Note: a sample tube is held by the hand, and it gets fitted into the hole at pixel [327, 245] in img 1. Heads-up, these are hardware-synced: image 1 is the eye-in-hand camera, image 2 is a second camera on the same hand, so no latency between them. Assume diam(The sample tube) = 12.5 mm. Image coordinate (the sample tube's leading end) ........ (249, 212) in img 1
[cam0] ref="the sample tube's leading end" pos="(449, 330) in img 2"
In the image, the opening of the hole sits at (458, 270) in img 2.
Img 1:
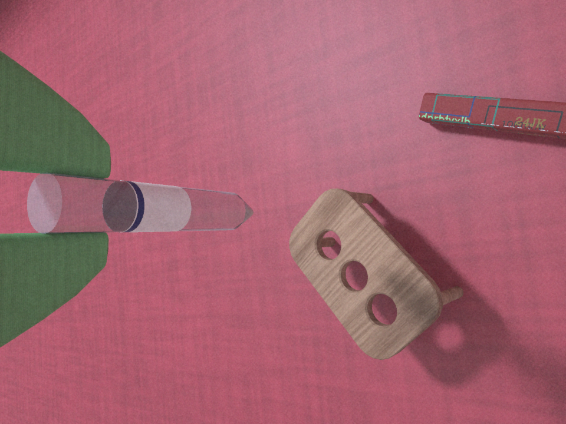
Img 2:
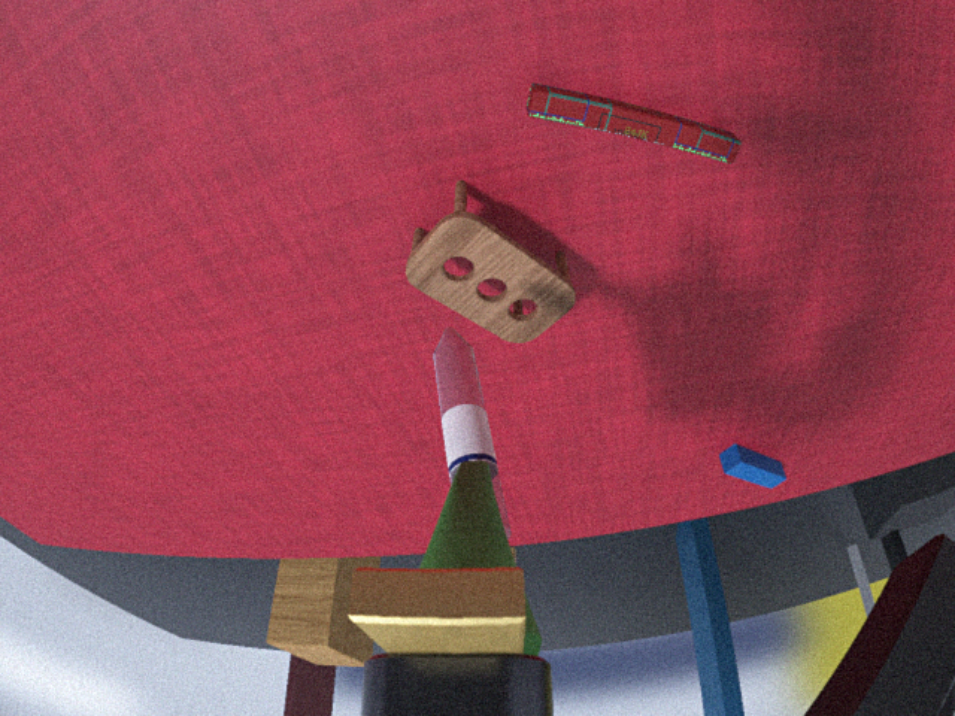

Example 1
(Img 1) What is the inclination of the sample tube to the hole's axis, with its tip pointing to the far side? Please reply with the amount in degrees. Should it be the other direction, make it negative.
9
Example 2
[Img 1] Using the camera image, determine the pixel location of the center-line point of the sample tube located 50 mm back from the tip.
(133, 207)
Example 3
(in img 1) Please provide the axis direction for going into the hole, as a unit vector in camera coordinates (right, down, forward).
[0.63, 0.02, 0.77]
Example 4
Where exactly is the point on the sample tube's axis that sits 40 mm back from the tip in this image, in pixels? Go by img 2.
(466, 429)
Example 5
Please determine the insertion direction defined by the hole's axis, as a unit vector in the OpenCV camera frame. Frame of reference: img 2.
[0.00, -0.73, 0.68]
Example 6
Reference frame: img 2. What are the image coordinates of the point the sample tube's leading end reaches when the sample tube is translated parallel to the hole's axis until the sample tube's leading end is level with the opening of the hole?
(454, 242)
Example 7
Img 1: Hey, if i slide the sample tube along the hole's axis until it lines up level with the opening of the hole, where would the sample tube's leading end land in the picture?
(327, 214)
